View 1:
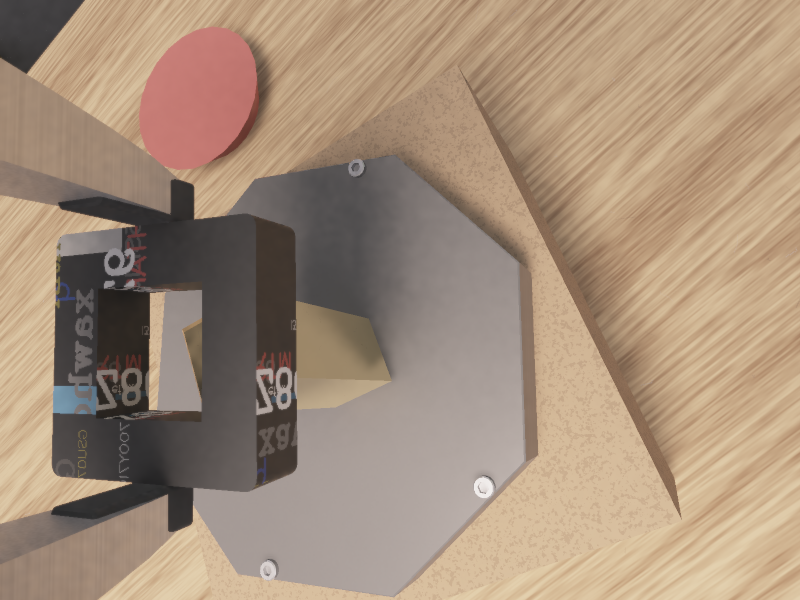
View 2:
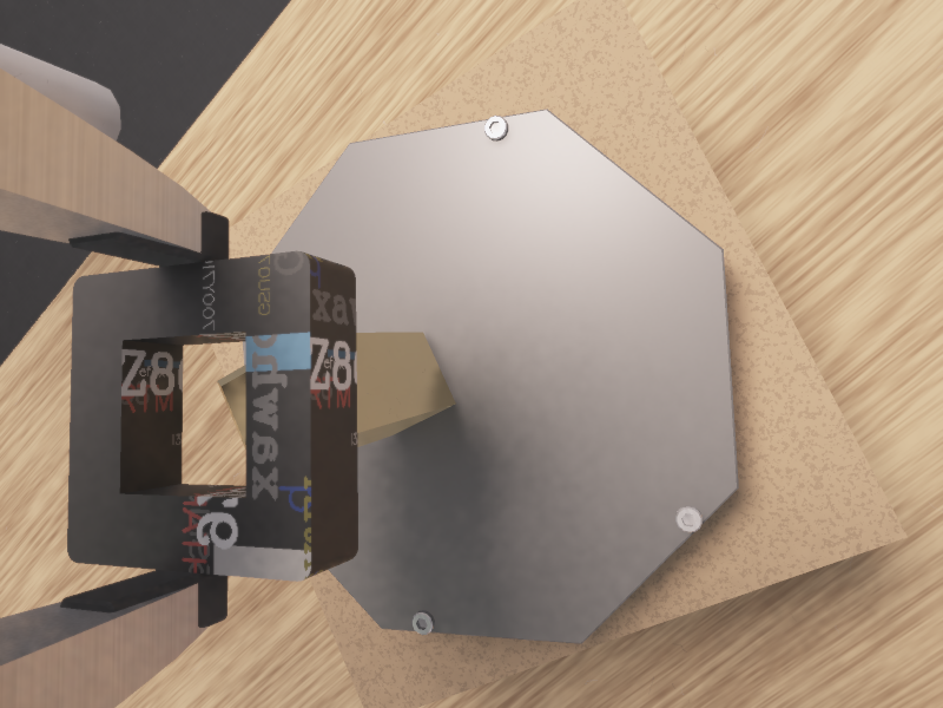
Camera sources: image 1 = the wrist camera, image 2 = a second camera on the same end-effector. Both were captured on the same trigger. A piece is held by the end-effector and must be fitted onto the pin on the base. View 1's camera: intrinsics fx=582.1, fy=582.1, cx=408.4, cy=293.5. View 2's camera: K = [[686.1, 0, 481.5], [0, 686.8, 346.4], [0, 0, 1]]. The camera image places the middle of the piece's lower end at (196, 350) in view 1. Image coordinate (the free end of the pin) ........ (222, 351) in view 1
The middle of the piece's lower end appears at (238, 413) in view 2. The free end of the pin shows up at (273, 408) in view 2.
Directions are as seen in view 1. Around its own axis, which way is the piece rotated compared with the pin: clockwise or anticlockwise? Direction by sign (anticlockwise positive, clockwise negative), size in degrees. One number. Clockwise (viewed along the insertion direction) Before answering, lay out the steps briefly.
Across its leading end, its midline runs from (196, 468) to (197, 235)
Matched to the pin, that would run from (234, 460) to (161, 248)
So it's rolled about 23° clockwise
Final answer: -23
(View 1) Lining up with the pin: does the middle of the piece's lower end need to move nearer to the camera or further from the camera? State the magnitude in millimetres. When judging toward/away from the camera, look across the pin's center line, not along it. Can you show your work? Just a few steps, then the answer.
View 1: leading end at (196, 350), pin at (222, 351)
View 2: leading end at (238, 413), pin at (273, 408)
Let g be the gap along the axis, d the offset away from view 1's camera, and s the offset downward in view 1
s ≈ 0.2 mm
In view 1 it looks 5.5 mm out along the axis: 0.65 g + 0.76 d = 5.5
In view 2 it looks 6.3 mm out along the axis: 0.58 g - 0.79 d - 0.18 s = 6.3
Solving: g = 9.6 mm, d = -1.0 mm
Final answer: further, 1.0 mm
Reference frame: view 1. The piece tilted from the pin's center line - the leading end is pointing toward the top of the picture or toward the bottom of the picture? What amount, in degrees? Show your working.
Leading end at (196, 350)
10 mm back along its center line: (163, 351)
If it were straight, that would be at (162, 347)
The difference has a component of 4.1 px toward the bottom of the picture
At about 4.85 px/mm, that's 4.1 / 4.85 = 0.8 mm
Its back end leans asin(0.8 / 10) = 5° that way, so its leading end points toward the top of the picture
Final answer: up, 5 deg
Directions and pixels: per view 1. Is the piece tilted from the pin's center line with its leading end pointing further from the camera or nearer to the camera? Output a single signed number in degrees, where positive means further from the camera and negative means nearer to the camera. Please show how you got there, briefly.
If it were straight, the piece would be seen about 43° from end-on
It's seen about 41° from end-on
Its back end leans 43 - 41 = 2° nearer to the camera, so its leading end points further from the camera
Final answer: 2
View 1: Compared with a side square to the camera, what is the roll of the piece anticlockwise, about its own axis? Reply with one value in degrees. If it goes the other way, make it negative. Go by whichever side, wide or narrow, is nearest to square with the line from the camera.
-1
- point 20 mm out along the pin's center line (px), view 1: (156, 345)
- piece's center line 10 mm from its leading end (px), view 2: (199, 414)
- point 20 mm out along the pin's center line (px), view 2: (204, 421)
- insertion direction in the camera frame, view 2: [0.31, -0.02, 0.95]
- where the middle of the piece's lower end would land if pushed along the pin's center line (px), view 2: (269, 407)
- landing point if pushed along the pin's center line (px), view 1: (225, 352)
